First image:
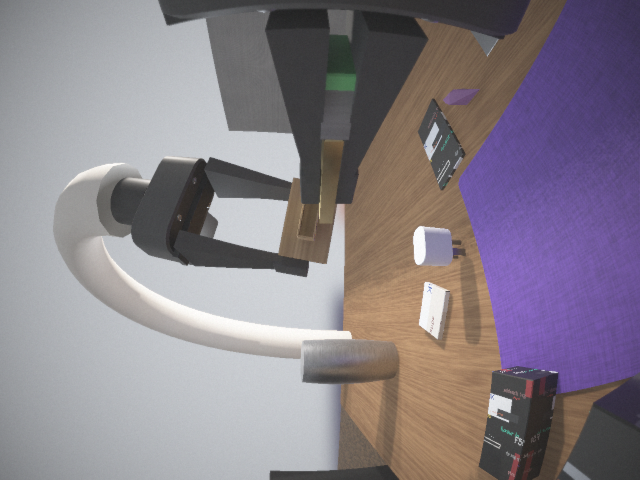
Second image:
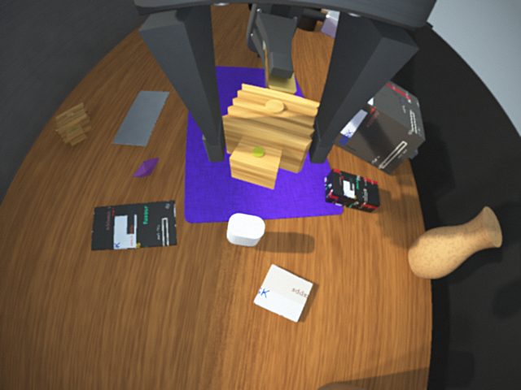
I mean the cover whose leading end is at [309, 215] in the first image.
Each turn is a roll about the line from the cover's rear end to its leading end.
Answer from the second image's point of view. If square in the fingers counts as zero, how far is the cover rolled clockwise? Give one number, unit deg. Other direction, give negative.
0
